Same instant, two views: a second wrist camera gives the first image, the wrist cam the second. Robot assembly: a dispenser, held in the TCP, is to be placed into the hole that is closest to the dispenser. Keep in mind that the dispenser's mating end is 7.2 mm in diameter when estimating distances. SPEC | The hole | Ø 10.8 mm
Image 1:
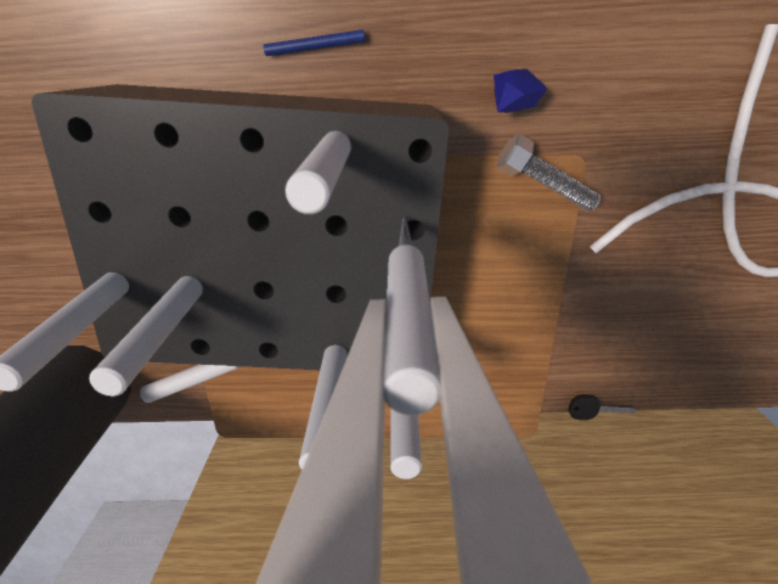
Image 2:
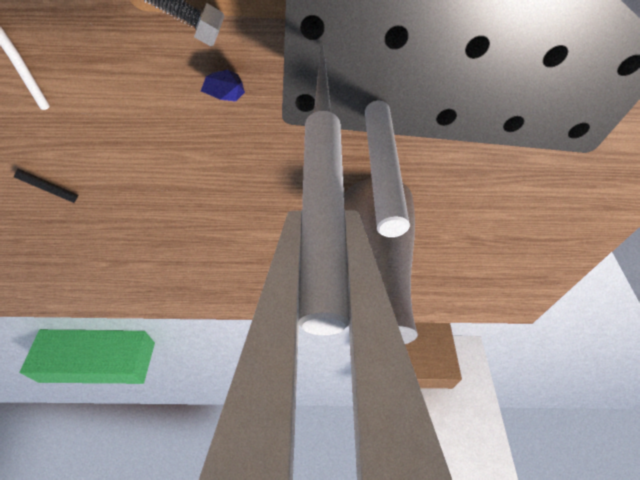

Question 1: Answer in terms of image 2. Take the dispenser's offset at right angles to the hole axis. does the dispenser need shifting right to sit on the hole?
no
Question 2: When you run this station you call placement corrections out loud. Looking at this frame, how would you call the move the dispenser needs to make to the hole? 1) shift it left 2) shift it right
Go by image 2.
1
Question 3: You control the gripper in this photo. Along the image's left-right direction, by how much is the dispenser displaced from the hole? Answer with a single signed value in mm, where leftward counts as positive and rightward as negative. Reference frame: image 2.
-4 mm
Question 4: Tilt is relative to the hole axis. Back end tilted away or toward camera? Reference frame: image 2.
away
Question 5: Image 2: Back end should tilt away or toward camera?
toward
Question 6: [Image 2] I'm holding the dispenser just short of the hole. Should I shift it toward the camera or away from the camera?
I should shift it toward the camera.
